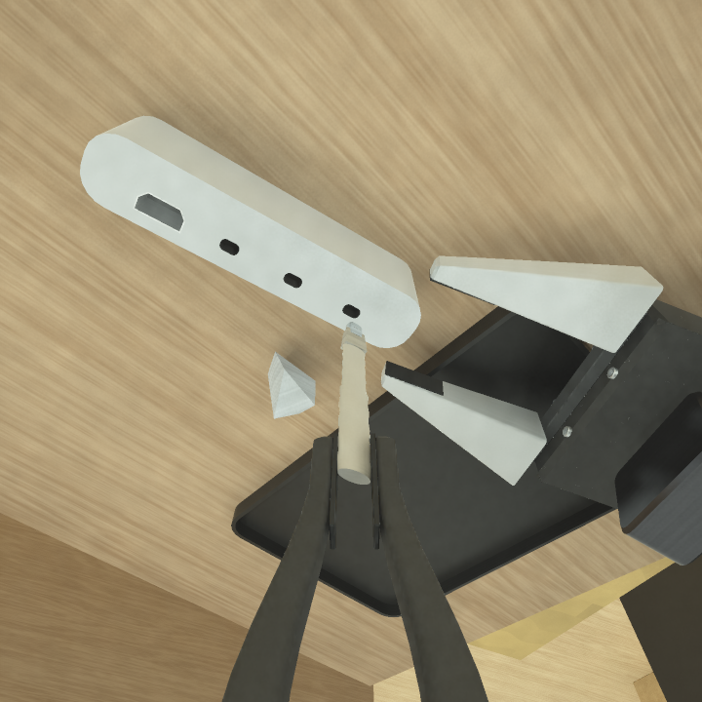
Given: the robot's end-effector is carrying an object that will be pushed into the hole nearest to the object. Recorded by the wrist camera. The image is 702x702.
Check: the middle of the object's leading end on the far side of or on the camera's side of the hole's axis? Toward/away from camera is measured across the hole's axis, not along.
Far side
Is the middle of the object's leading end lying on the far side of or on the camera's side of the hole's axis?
Far side
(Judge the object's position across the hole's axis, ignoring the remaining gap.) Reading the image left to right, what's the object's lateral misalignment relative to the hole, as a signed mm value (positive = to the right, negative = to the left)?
+0.9 mm
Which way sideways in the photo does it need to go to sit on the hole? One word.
left
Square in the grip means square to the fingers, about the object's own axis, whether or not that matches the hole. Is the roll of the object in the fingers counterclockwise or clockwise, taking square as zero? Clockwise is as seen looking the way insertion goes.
Clockwise
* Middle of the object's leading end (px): (353, 325)
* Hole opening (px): (351, 311)
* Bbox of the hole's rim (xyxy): [342, 304, 360, 318]
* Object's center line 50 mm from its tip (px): (354, 412)
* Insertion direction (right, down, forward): [0.00, -0.56, 0.83]
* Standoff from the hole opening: 0.88 cm
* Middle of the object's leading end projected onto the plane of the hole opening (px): (353, 314)
